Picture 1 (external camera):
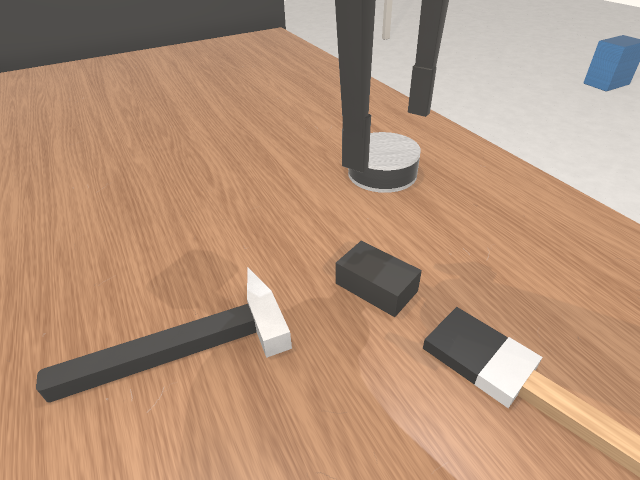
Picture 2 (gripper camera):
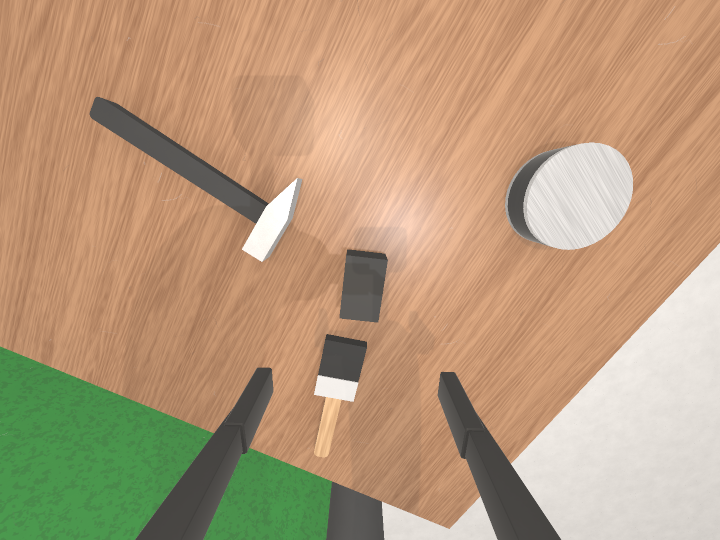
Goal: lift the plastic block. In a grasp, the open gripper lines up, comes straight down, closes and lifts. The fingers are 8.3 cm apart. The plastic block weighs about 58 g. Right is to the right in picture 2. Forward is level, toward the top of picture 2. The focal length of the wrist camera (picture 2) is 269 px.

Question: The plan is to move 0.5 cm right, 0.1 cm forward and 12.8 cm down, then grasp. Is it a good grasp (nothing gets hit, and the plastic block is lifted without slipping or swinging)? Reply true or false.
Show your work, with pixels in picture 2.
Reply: Open fingertips: (319, 288) and (406, 291)
Their height above the table: 2.2 cm
Way in: clear.
The fingers overlap it by 0.4 cm from their tips.
Width at the pads: 3.9 cm
Once gripped, the pads press on it about 5° from head-on.
Weight: about 58 g
Center of mass: (362, 285), 0.1 cm horizontally from the middle of where it's gripped
The pads can hold that.
Answer: true

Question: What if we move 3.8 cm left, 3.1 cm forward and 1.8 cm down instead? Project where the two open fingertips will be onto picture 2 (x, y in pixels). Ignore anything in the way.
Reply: (207, 308) and (363, 311)

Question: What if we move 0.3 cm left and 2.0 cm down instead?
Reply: (278, 356) and (423, 360)
